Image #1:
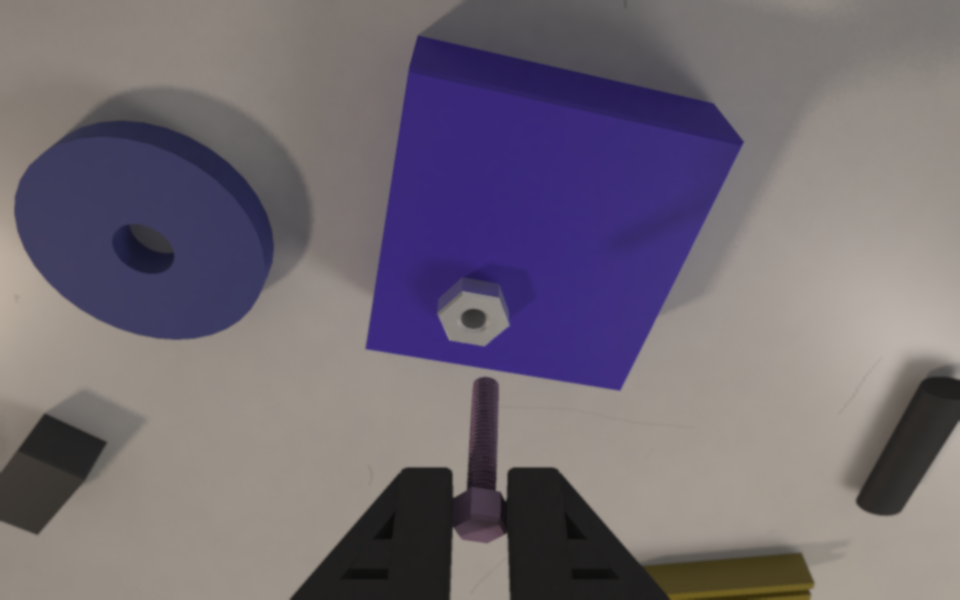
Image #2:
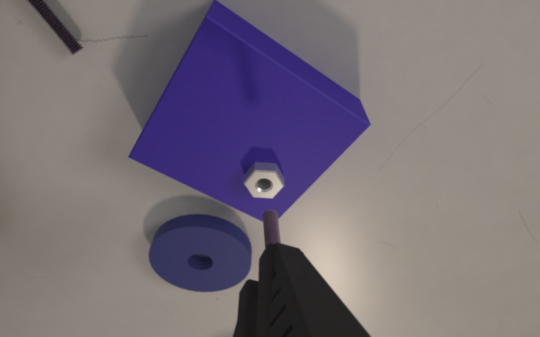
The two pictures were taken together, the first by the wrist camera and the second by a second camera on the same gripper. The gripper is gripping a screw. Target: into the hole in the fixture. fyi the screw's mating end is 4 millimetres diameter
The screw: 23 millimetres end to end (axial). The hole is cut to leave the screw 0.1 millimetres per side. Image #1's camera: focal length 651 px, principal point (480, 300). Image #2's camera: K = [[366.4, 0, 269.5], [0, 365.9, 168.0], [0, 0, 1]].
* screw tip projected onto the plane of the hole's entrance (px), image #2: (270, 181)
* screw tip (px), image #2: (270, 214)

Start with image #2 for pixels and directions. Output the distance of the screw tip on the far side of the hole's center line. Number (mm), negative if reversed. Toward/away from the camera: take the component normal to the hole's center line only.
-1.4

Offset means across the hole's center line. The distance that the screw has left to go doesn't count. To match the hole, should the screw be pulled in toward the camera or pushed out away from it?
Pushed out
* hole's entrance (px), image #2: (263, 185)
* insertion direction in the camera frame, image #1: [0.00, -0.60, 0.80]
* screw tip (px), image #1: (485, 384)
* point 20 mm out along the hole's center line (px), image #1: (472, 411)
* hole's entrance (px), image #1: (473, 321)
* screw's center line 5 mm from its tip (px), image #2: (271, 229)
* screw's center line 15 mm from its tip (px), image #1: (482, 472)

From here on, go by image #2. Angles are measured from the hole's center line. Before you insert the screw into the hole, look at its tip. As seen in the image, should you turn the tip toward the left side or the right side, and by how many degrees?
The right side, 4.0 degrees
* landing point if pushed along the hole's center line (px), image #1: (485, 326)
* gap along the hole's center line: 13.5 mm
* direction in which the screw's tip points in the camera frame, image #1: [0.04, -0.67, 0.74]
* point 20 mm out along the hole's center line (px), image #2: (262, 236)

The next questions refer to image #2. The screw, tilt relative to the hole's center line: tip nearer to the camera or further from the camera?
nearer

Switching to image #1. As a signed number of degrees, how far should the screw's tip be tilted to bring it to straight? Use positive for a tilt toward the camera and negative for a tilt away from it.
-5.2°

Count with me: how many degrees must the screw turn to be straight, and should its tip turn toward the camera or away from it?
5.2 degrees, away from the camera.

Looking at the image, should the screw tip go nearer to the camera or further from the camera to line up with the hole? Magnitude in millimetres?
1.1 mm nearer

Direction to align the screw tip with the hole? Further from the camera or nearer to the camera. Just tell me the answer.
nearer
